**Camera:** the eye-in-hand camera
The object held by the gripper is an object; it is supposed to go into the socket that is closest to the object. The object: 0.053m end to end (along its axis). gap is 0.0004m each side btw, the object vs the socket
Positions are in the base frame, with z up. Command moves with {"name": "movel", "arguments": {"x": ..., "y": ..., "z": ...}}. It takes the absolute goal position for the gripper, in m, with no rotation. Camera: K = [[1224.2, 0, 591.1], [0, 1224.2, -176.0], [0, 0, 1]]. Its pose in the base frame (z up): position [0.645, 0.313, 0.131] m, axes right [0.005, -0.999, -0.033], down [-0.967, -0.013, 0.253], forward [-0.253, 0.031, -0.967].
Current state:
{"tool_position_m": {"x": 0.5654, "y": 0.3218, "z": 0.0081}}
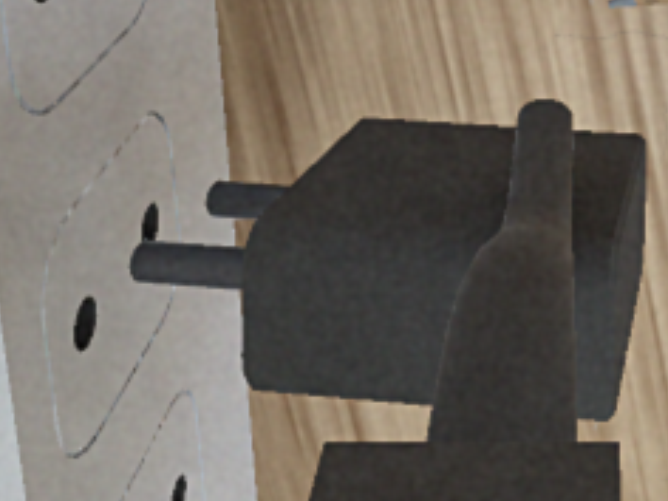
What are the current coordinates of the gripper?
{"x": 0.5654, "y": 0.3218, "z": 0.0081}
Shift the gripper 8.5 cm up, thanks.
{"name": "movel", "arguments": {"x": 0.5654, "y": 0.3218, "z": 0.0931}}
